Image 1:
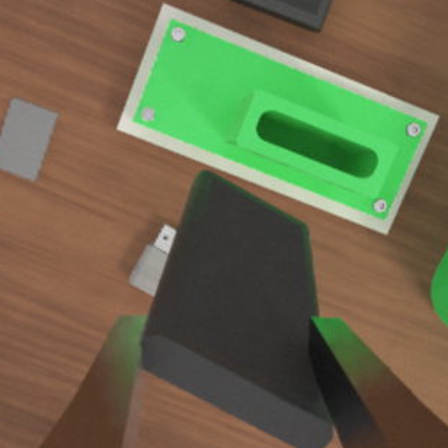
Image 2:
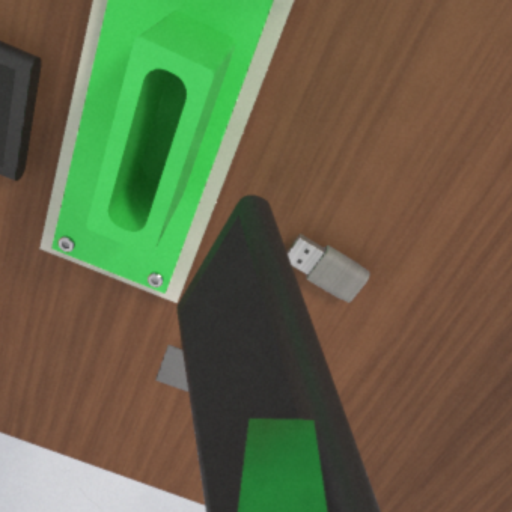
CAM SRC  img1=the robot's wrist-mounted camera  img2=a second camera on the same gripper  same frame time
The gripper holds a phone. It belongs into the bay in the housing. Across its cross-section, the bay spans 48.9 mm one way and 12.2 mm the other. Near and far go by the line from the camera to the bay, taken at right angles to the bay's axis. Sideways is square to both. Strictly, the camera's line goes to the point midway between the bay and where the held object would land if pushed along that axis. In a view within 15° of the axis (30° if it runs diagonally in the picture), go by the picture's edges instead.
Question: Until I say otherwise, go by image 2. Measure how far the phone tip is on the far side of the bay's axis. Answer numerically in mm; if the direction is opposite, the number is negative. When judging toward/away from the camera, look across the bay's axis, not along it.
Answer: +12.9

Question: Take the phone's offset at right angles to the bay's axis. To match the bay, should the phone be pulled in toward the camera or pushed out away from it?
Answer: Pulled in

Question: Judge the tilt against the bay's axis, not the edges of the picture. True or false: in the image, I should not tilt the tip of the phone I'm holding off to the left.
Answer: True

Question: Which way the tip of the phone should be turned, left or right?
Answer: It should be turned to the right.

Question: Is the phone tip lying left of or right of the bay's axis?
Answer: Right

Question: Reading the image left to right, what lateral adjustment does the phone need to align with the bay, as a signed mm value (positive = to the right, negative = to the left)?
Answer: -32.3 mm

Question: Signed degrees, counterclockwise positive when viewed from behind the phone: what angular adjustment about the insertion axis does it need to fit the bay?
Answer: +8

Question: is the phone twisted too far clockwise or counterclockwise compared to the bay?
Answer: clockwise

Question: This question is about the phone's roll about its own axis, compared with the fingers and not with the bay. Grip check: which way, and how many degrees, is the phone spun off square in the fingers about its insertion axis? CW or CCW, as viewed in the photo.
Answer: CW 28°

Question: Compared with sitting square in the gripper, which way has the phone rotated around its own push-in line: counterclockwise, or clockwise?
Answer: It has rotated clockwise, by 28 degrees.
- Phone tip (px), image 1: (251, 207)
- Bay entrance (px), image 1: (317, 144)
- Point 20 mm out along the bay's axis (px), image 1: (331, 145)
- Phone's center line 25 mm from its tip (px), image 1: (248, 236)
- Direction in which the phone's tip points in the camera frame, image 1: [0.14, -0.42, 0.90]
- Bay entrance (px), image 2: (145, 156)
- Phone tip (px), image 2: (221, 261)
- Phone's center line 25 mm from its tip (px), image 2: (234, 316)
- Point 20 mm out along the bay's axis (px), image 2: (126, 181)
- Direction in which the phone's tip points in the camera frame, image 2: [-0.20, -0.71, 0.68]
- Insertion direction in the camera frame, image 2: [0.08, -0.59, 0.80]
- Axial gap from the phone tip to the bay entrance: 10.4 mm
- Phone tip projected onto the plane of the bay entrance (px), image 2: (226, 245)
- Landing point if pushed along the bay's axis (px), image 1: (247, 204)
